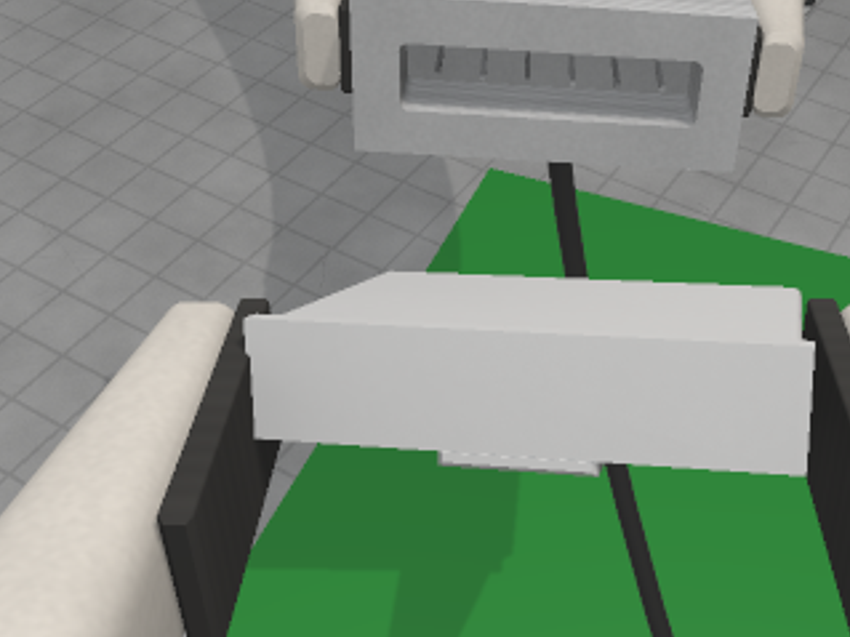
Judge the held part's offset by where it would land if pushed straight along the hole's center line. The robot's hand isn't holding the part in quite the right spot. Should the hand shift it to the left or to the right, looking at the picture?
It should shift it to the left.
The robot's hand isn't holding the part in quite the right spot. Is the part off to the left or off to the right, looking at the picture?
It's off to the right.
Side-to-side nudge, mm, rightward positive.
-2.8 mm
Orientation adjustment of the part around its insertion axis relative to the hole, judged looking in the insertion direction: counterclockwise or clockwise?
clockwise
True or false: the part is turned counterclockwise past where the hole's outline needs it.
True
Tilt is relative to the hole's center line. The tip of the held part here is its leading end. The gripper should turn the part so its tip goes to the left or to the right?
So the tip goes to the left.
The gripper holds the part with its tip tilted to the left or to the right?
The tip is tilted to the right.
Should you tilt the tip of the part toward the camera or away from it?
toward
